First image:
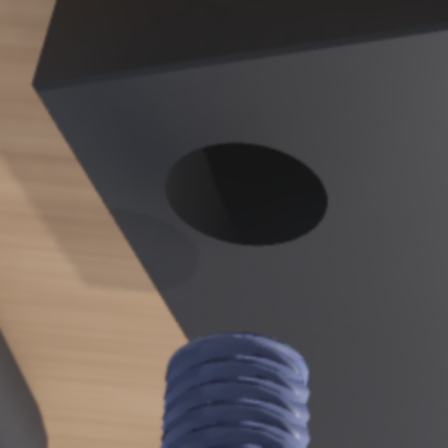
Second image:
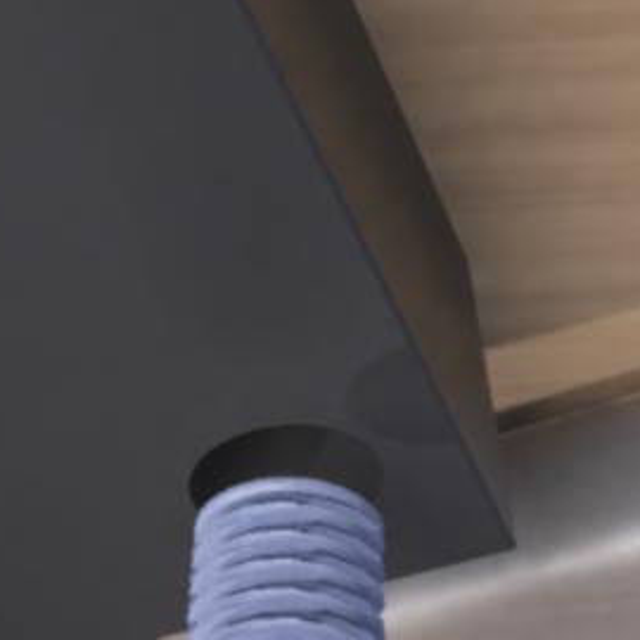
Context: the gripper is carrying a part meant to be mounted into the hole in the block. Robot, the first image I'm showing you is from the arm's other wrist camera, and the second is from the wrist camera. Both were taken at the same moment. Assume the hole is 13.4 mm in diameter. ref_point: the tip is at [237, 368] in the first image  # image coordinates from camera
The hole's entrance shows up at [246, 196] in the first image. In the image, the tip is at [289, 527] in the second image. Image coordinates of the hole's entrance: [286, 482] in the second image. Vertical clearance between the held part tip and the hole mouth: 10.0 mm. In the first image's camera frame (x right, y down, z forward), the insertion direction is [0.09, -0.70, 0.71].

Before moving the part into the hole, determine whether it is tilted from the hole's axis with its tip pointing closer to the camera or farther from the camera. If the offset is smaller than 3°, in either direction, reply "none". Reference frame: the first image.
none
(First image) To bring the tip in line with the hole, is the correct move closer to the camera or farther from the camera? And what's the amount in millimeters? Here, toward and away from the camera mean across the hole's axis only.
Closer, 10 mm
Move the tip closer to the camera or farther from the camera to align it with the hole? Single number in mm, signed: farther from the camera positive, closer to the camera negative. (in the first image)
-10
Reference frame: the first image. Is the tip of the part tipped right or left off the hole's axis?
Left
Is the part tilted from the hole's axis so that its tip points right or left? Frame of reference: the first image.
Left
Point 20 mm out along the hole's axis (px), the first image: [214, 412]
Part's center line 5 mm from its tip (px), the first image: [235, 423]
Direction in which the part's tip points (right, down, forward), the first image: [0.00, -0.70, 0.71]
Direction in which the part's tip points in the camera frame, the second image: [0.00, -0.70, 0.71]
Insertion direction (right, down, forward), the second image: [-0.09, -0.70, 0.71]
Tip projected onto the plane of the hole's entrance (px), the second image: [279, 395]
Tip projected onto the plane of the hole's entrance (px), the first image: [251, 269]
